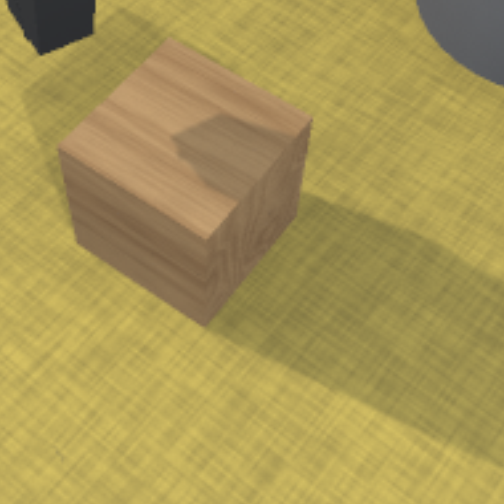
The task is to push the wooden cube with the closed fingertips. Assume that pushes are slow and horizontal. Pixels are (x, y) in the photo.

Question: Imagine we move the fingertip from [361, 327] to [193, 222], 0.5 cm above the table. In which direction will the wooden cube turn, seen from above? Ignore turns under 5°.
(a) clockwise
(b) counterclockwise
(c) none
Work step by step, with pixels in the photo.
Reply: In the photo, it goes mostly left.
The center of mass is at [187, 184]. Projected to the push's height, it's at [187, 219].
The push's line passes through the center of mass.
Pushing left, through the center of mass, slides it with almost no turn.
Answer: c
